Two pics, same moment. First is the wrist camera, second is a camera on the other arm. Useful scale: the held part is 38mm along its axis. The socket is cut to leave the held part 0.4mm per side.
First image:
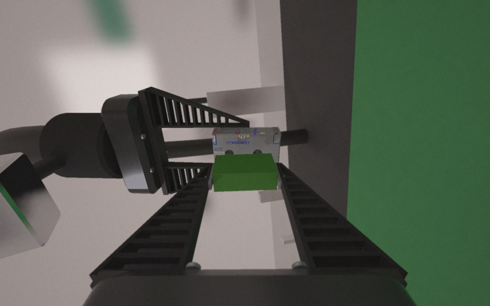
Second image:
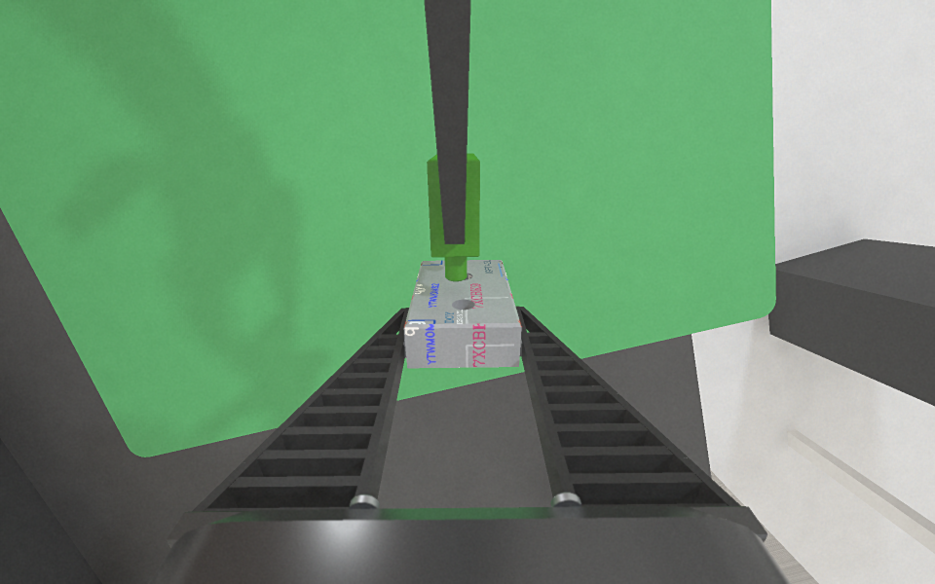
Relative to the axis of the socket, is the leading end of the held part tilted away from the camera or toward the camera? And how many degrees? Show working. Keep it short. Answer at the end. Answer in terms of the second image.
If it were straight, the held part would be seen about 69° from end-on
It's seen about 72° from end-on
Its rear end leans 72 - 69 = 3° away from the camera, so its leading end points toward the camera
Final answer: Toward, 3 degrees

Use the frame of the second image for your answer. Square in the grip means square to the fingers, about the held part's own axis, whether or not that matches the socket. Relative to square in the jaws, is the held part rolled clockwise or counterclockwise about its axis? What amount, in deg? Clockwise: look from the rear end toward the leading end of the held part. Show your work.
Across its leading end, its midline runs from (446, 266) to (466, 266)
Square in the fingers, that would run from (446, 266) to (466, 266)
So it's rolled about 0°
Final answer: 0 degrees

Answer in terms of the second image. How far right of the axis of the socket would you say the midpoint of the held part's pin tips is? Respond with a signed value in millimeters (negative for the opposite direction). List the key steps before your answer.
Leading end at (456, 266), socket at (463, 289)
Gap along the axis ≈ 9.2 mm
Pushed straight in, it lands at (456, 289)
Its miss has a component of 6.2 px left
Scale that way ≈ 2.68 px/mm
Offset = 6.2 / 2.68 = 2.3 mm
Final answer: -2.3

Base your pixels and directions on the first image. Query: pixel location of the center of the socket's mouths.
(243, 153)

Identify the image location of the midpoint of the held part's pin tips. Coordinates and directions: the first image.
(243, 156)

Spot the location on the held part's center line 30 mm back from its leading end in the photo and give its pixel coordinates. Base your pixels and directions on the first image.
(244, 175)

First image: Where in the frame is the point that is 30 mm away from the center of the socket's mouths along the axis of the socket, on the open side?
(243, 171)

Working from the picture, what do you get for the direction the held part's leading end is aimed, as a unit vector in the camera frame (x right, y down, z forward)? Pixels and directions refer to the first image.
[-0.03, -0.45, 0.89]

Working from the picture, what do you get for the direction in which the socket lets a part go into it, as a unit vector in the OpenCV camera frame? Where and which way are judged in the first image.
[0.02, -0.45, 0.89]

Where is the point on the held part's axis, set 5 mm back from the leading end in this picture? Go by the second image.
(456, 253)

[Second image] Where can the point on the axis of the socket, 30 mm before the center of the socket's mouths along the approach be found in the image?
(462, 209)

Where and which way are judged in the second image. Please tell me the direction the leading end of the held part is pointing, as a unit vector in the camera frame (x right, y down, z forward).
[0.01, 0.93, 0.37]

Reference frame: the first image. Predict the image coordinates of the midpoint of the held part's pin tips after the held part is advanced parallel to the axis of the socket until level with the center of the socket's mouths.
(243, 151)
